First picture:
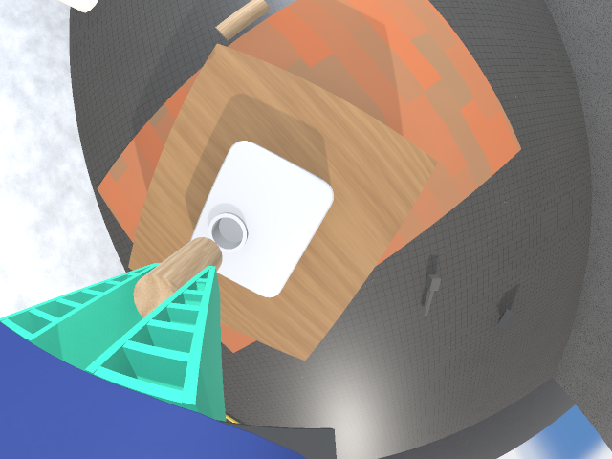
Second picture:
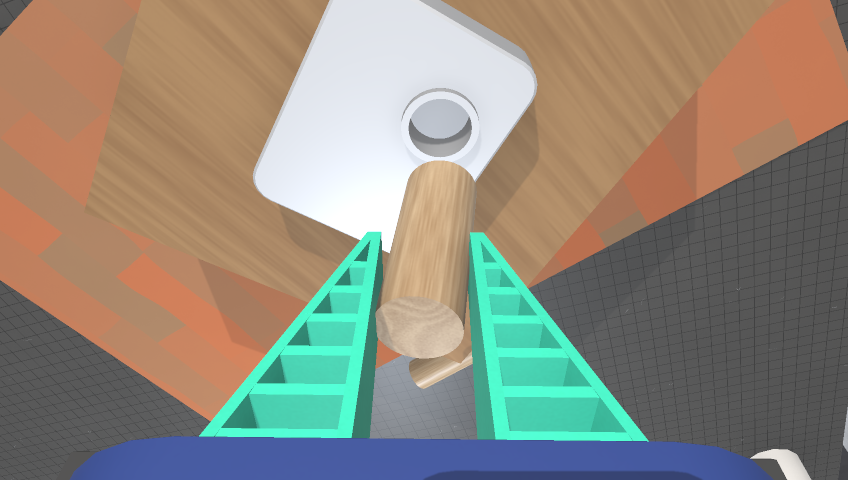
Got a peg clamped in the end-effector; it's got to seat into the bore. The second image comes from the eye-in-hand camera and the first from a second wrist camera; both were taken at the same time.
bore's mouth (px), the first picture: [227, 233]
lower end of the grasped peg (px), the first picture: [203, 256]
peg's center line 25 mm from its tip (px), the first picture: [186, 274]
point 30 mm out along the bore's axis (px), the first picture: [210, 249]
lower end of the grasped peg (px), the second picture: [441, 190]
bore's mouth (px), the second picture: [440, 128]
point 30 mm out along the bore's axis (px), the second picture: [441, 172]
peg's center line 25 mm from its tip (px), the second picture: [431, 247]
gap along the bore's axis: 40.5 mm
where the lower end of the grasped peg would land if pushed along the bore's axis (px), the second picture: [439, 128]
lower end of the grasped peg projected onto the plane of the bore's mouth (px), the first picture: [227, 233]
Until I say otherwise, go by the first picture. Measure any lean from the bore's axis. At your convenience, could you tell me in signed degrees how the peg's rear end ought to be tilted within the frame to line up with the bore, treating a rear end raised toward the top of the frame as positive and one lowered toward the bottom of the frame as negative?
-4.4°
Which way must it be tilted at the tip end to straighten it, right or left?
right
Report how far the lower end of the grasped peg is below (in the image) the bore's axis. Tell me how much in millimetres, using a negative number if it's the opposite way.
0.1
